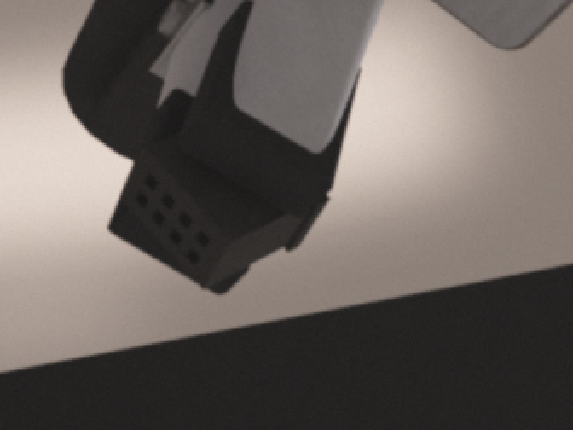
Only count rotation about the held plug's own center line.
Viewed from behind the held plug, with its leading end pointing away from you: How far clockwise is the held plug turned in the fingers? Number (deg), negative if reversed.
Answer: 10
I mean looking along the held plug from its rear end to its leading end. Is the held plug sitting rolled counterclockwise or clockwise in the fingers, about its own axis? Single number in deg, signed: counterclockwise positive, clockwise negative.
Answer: -10
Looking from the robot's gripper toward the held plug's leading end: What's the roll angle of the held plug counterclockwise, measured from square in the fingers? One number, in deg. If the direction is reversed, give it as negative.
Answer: -10
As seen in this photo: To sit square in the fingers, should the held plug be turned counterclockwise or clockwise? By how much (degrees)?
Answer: Clockwise, 10 degrees
